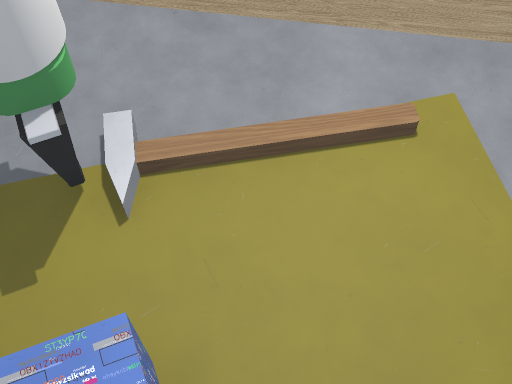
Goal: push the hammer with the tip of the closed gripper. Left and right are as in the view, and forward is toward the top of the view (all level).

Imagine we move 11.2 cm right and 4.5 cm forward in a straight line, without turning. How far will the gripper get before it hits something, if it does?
About 1.9 cm
